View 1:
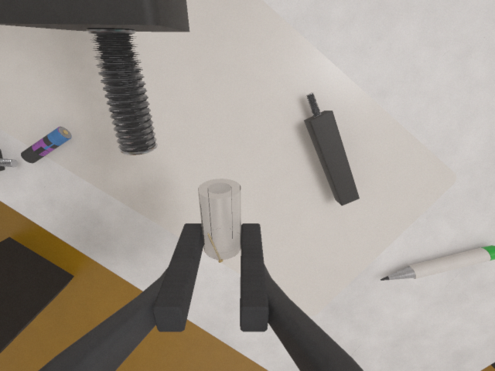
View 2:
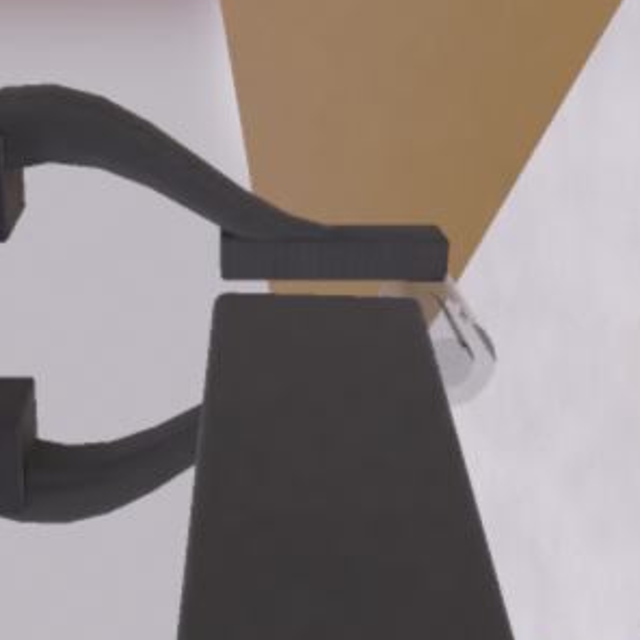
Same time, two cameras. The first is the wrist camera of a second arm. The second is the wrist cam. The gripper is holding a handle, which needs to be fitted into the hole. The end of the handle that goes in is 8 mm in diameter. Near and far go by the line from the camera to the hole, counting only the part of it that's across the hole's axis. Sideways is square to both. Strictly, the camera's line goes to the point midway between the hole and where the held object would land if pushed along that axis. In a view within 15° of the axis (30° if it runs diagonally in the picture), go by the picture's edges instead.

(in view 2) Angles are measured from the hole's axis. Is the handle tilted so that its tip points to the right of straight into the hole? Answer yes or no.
yes

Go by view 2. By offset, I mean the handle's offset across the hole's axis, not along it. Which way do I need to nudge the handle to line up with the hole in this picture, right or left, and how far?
Right, 16.2 mm

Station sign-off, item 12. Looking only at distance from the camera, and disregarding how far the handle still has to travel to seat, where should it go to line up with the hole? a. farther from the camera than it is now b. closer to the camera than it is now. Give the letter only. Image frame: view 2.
a
